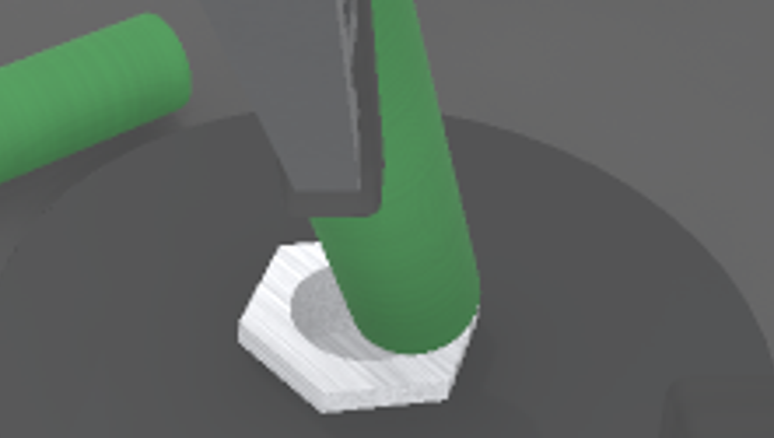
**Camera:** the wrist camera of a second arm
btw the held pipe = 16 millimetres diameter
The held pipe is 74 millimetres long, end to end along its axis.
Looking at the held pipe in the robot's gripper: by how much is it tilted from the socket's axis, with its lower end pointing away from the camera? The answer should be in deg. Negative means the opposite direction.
26
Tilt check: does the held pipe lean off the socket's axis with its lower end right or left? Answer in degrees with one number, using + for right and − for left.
11
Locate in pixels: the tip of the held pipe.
(413, 292)
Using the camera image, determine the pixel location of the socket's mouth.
(361, 310)
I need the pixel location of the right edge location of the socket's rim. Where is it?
(433, 320)
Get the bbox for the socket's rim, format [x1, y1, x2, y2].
[290, 262, 432, 361]
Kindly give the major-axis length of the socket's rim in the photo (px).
144 px
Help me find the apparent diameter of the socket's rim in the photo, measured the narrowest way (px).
97 px
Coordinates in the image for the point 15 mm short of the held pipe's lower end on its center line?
(396, 240)
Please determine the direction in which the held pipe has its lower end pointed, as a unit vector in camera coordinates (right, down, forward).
[0.21, 0.40, 0.89]
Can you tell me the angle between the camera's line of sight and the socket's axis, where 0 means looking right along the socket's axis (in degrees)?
47°
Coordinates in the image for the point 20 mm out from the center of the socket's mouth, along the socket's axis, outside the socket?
(377, 182)
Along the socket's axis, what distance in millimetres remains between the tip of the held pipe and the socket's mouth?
3.9 mm
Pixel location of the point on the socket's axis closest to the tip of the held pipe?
(364, 287)
